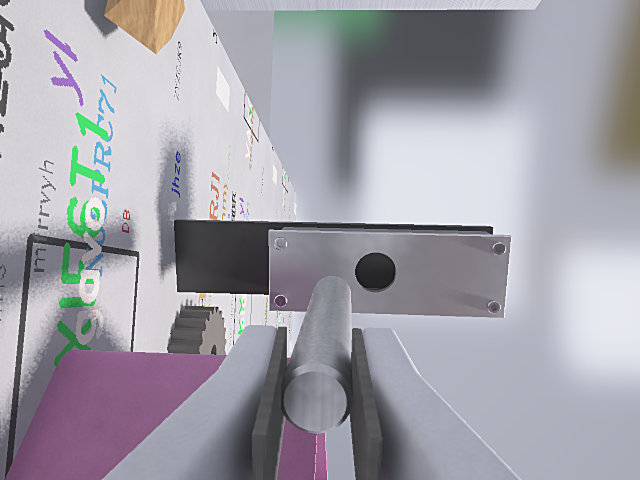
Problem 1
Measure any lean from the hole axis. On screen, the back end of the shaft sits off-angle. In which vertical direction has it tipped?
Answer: Up

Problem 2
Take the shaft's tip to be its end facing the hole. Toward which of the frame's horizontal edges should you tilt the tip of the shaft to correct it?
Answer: Toward the top edge

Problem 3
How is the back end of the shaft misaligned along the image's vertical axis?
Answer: Tilted up

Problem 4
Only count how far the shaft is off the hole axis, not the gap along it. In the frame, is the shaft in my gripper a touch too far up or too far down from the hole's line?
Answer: down

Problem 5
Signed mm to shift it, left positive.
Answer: -18 mm

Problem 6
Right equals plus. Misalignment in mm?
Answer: -18 mm

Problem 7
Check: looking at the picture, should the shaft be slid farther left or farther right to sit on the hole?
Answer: Farther right
